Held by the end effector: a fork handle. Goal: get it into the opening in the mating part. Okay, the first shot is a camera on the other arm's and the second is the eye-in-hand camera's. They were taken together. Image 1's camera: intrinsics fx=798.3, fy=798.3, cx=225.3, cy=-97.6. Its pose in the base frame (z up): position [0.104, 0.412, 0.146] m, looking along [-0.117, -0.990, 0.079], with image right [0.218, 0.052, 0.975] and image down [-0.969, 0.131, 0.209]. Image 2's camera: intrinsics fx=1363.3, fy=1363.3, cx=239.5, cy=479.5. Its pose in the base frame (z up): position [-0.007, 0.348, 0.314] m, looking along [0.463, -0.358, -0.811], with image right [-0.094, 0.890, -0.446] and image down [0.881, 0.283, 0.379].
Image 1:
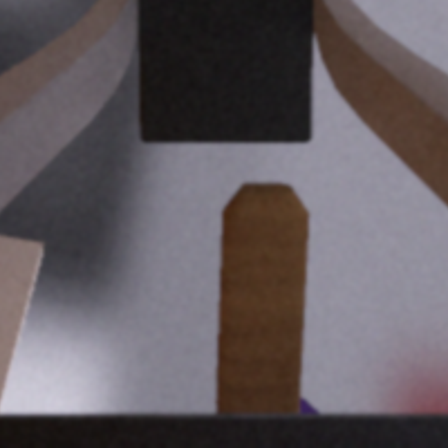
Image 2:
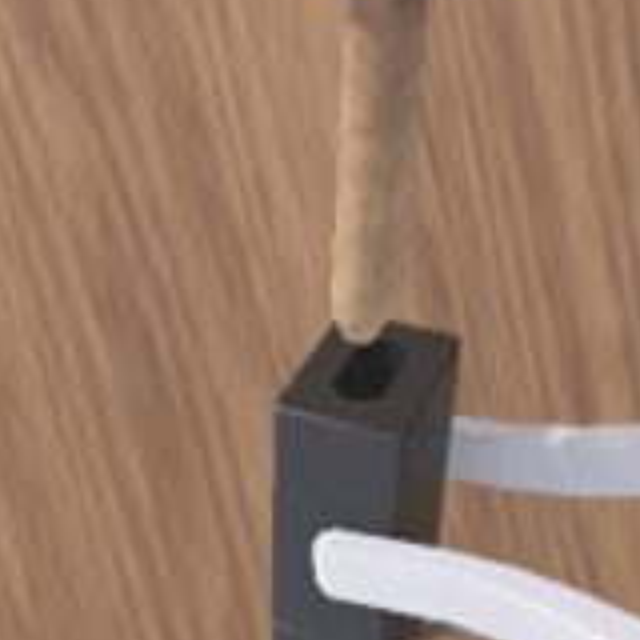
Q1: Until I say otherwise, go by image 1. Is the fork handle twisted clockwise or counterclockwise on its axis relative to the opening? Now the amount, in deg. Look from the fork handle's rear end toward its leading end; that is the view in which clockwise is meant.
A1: 0°

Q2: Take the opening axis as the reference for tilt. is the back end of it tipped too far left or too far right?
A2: left

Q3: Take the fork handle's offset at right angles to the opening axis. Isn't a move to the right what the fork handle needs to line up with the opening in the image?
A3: No
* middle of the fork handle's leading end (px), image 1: (266, 188)
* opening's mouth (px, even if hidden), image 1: (225, 120)
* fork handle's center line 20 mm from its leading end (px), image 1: (261, 310)
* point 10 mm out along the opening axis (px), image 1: (225, 183)
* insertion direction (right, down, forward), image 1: [0.00, -0.99, -0.13]
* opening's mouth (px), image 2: (371, 369)
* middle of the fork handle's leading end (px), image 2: (366, 326)
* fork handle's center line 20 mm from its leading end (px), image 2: (377, 166)
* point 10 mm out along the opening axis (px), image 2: (375, 300)
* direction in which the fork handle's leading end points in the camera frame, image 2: [0.00, 0.80, 0.60]
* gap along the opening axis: 10.2 mm
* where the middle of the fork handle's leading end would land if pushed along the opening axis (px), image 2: (362, 397)
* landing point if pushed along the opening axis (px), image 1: (267, 123)
